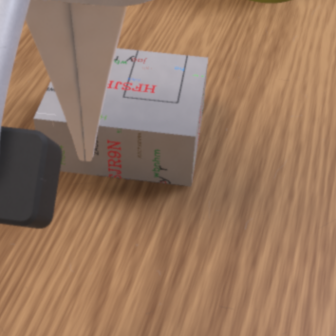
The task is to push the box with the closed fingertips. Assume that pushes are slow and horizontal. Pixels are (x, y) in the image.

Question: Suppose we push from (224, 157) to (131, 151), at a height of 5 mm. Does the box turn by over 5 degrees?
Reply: Yes
